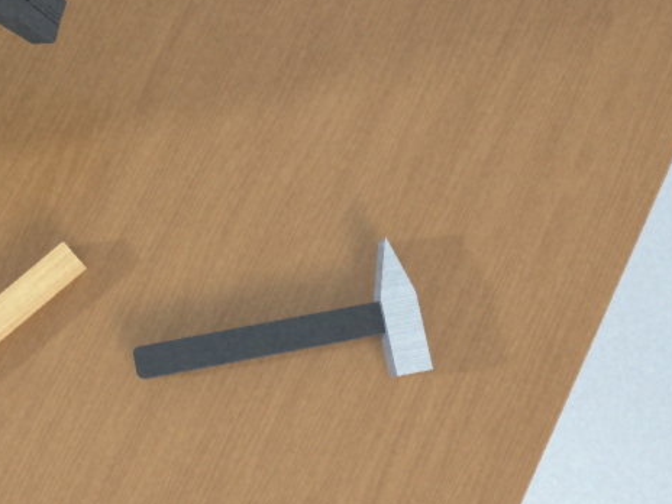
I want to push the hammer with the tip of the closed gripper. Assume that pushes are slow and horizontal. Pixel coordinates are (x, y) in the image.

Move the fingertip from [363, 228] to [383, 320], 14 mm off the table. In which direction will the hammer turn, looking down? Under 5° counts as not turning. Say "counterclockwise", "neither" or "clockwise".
neither
